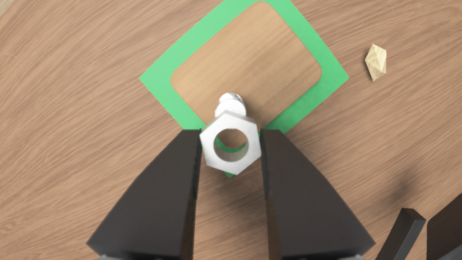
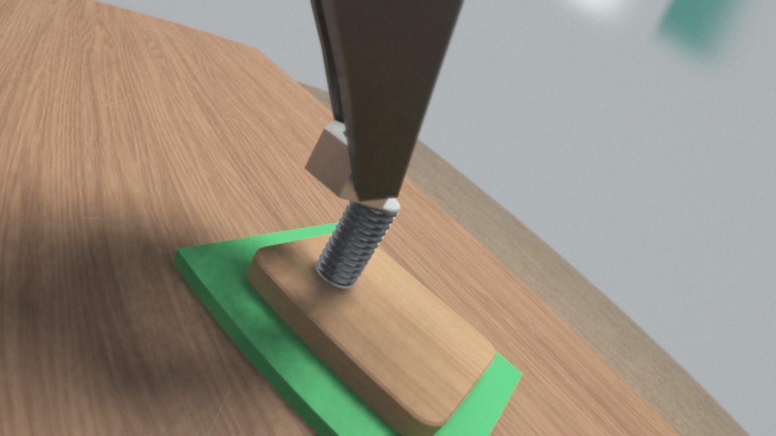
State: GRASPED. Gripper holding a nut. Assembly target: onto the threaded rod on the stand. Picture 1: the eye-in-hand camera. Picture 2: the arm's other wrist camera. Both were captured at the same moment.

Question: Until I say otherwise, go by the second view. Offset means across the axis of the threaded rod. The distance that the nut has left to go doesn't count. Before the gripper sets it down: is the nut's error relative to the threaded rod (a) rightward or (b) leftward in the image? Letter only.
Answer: b

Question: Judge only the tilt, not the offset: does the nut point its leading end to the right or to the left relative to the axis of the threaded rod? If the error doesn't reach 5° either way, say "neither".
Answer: neither

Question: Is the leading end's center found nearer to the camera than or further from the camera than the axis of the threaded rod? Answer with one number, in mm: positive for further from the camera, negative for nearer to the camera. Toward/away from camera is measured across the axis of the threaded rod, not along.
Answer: -4.5

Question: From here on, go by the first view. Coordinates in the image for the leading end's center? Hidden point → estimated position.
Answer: (231, 137)

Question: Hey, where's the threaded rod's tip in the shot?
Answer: (230, 113)

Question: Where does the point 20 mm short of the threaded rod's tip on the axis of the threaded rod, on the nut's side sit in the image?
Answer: (230, 121)

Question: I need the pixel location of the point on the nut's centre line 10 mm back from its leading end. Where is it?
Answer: (231, 143)

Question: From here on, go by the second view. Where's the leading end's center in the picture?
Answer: (346, 182)

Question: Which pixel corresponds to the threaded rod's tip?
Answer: (380, 195)

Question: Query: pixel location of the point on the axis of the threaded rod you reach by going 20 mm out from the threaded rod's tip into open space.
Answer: (411, 142)

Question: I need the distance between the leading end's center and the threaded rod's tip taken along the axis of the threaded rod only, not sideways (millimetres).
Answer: 0.2 mm

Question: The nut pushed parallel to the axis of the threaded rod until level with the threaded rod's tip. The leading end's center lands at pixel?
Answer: (346, 182)

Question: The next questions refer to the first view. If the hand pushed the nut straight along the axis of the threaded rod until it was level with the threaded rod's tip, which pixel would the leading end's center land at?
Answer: (231, 137)
